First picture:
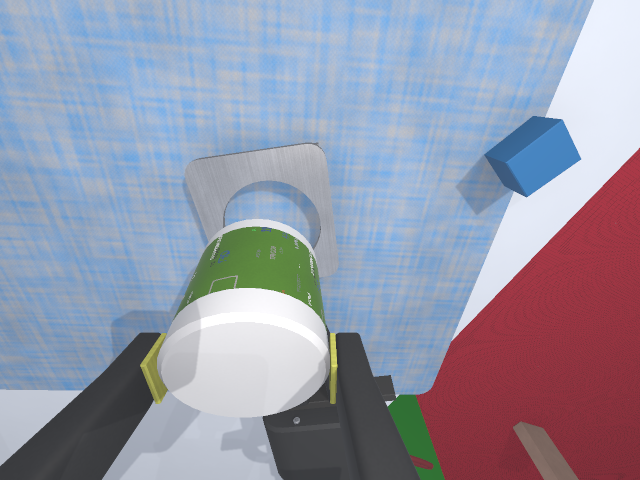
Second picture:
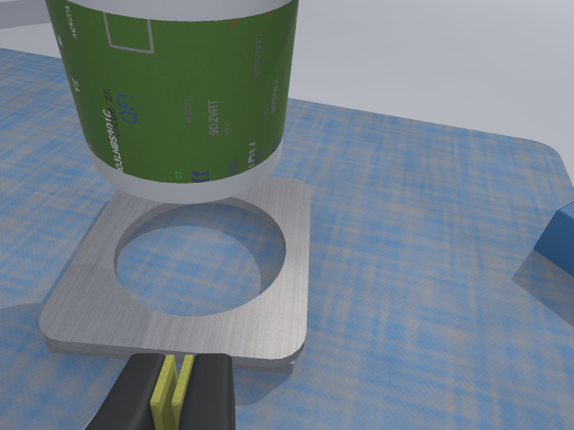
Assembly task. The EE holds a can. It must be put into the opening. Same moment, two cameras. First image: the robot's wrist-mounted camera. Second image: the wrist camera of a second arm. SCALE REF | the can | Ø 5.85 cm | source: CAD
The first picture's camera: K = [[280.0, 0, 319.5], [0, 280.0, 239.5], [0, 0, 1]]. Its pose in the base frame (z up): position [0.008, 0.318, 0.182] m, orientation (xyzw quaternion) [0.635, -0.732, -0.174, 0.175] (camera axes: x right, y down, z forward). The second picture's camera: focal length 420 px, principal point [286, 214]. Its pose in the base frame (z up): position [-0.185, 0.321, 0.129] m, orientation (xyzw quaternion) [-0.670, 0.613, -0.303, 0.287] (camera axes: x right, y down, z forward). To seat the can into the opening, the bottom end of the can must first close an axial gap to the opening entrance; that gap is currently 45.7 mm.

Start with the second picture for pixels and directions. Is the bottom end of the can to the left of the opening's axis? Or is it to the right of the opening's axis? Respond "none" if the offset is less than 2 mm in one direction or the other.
none
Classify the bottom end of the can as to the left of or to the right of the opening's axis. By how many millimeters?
Left, 0.5 mm
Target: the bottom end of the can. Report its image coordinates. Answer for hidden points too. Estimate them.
[189, 144]
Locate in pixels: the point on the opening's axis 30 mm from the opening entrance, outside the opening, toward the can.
[195, 184]
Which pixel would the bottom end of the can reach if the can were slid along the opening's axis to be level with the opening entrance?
[201, 246]
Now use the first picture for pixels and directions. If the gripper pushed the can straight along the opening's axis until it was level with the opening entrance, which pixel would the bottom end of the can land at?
[271, 228]
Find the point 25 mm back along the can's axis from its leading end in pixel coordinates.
[257, 299]
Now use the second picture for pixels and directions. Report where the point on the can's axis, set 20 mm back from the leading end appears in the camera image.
[185, 87]
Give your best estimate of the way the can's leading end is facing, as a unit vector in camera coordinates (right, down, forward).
[-0.10, 0.70, 0.71]
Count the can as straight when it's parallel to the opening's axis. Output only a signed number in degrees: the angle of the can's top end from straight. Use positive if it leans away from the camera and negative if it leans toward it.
-5
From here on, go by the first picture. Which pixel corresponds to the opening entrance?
[272, 228]
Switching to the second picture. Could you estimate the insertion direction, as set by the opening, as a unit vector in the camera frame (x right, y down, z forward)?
[-0.06, 0.76, 0.65]
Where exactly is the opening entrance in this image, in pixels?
[202, 246]
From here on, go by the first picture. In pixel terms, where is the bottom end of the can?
[261, 265]
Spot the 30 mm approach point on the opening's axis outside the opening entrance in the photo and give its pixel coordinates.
[266, 250]
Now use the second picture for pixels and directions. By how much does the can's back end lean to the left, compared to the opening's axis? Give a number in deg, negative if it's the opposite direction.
-2
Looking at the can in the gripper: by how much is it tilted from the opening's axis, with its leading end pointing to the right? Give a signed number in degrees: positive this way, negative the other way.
-2
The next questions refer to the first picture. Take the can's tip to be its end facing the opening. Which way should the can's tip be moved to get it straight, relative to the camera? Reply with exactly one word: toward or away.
away
